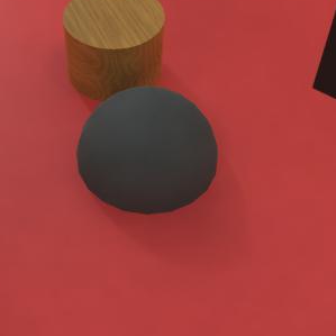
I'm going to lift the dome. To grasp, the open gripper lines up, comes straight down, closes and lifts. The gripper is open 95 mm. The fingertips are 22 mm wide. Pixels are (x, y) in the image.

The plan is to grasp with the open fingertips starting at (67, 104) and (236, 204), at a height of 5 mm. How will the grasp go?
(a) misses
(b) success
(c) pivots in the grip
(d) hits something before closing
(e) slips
b
